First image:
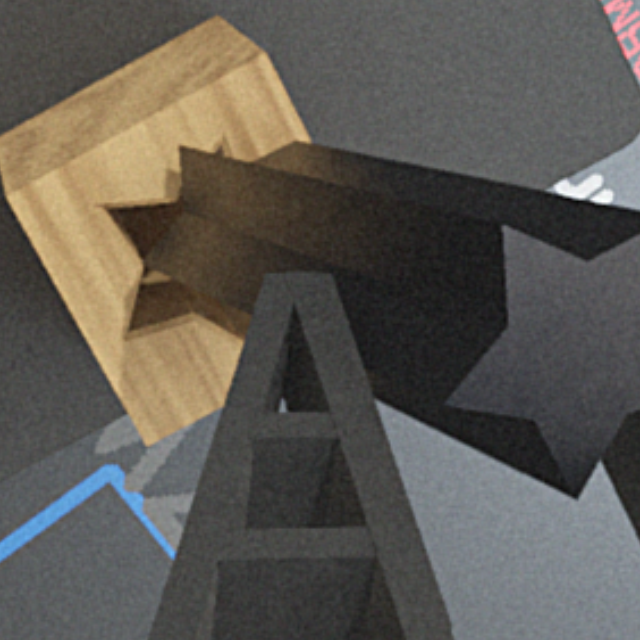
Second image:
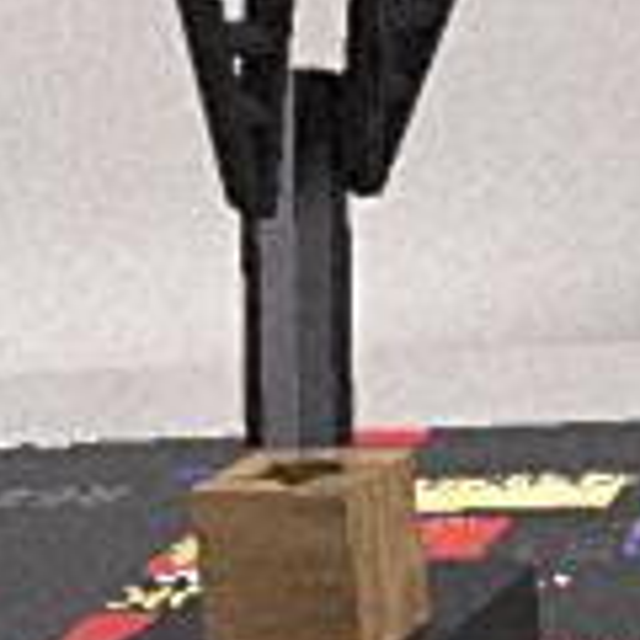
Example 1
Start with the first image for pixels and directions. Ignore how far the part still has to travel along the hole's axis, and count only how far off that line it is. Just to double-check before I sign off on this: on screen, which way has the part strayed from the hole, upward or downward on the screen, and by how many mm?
Upward, 3.1 mm
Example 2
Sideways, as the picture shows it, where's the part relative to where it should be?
Too far right
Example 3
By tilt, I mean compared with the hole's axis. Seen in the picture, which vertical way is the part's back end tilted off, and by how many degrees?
Up, 6°
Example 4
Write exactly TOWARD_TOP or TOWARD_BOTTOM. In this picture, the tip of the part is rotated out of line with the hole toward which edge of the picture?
TOWARD_BOTTOM
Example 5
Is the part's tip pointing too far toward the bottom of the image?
Yes
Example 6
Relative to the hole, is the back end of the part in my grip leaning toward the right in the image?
Yes
